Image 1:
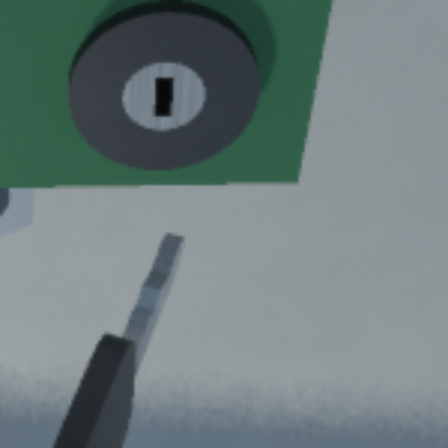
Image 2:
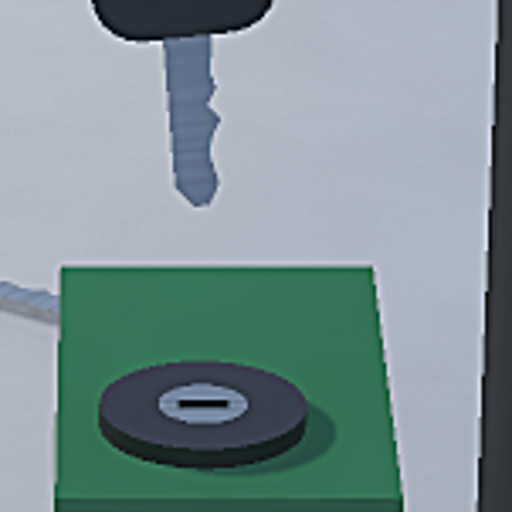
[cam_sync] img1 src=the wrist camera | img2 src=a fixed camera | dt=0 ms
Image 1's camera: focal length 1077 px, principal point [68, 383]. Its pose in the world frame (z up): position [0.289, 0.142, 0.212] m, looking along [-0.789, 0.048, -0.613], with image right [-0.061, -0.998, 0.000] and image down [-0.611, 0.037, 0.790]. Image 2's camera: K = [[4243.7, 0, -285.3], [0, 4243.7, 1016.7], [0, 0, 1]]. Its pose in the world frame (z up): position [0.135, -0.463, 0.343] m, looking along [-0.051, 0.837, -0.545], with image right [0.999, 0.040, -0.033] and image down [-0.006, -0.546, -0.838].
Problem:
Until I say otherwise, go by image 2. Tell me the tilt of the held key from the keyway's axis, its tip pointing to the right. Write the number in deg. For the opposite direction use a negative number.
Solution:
7
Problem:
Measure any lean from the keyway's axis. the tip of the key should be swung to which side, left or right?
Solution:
left
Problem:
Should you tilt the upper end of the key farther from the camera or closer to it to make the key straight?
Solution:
closer
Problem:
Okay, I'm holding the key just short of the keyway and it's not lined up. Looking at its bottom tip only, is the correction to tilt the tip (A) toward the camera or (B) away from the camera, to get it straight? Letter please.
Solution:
B
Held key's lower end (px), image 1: [175, 239]
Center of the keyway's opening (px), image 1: [163, 97]
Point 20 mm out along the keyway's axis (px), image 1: [170, 178]
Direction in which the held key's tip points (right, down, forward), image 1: [0.35, -0.80, 0.48]
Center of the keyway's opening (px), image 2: [202, 404]
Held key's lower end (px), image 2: [202, 205]
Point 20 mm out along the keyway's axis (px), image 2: [206, 282]
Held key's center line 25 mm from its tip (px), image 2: [188, 34]
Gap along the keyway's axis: 32.2 mm
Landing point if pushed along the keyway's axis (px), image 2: [196, 404]
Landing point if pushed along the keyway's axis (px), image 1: [163, 102]
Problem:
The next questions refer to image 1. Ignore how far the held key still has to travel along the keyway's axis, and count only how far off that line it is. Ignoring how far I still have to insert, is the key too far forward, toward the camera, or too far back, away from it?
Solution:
It's too far back.
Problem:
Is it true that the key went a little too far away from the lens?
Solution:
Yes
